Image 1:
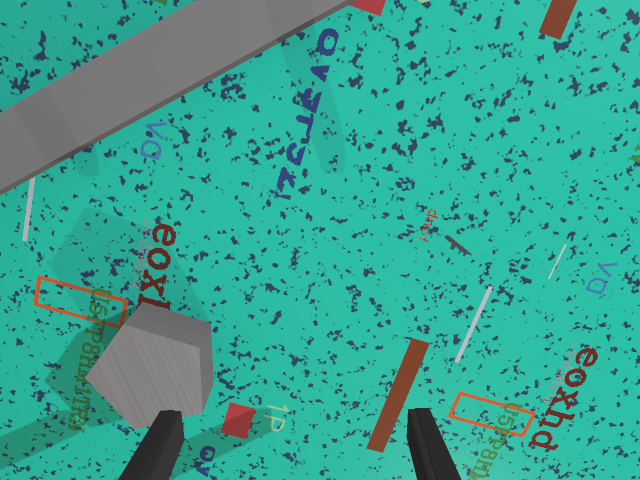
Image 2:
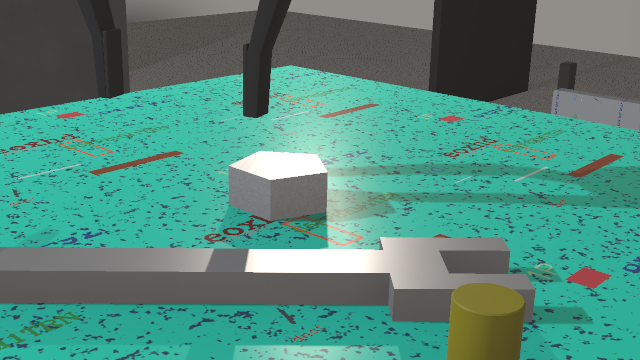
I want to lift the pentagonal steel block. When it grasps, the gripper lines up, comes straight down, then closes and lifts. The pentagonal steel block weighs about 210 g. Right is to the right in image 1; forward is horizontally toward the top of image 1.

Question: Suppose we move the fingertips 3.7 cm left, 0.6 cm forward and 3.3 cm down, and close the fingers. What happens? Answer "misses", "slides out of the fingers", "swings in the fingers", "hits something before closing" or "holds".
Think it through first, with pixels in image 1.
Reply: Open fingertips: (112, 356) and (300, 354)
Their height above the table: 0.7 cm
Way in: a finger hits the pentagonal steel block at (101, 384).
Answer: hits something before closing

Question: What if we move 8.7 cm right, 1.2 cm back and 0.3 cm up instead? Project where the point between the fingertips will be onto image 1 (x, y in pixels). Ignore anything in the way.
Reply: (552, 461)

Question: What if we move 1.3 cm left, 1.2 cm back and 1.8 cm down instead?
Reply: (264, 418)

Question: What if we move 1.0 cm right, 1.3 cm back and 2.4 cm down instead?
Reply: (324, 410)

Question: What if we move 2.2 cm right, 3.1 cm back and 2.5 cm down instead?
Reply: (353, 445)

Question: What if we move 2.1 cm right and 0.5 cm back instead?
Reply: (357, 437)

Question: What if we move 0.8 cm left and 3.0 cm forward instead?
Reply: (266, 343)

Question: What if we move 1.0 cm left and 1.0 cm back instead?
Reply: (266, 448)

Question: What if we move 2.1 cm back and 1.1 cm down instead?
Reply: (297, 451)
